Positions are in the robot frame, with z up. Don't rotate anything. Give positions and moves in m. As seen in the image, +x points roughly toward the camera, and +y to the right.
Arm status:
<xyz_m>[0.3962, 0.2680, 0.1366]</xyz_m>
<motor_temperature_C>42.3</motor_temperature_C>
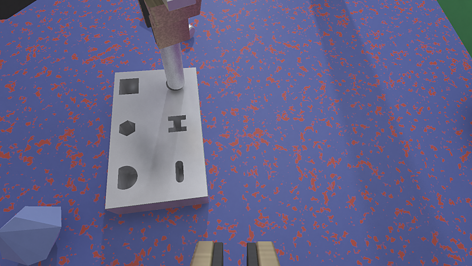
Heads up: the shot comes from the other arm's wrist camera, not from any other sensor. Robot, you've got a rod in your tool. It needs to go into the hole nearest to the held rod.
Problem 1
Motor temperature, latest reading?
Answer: 42.3 C
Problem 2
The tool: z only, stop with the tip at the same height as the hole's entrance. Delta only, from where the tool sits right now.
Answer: [0.0000, 0.0000, -0.0042]
